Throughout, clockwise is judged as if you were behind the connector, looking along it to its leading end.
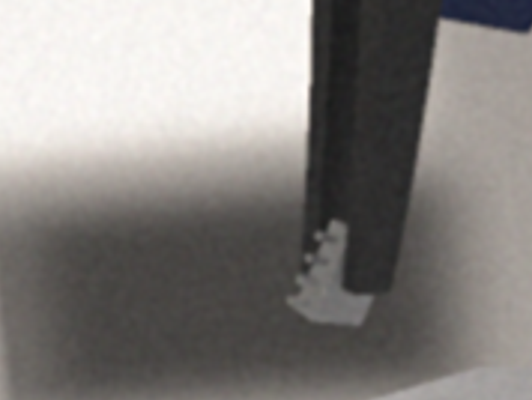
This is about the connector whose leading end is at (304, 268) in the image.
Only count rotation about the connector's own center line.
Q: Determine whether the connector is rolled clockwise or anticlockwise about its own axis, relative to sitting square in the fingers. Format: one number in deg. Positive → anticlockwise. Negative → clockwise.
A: 13
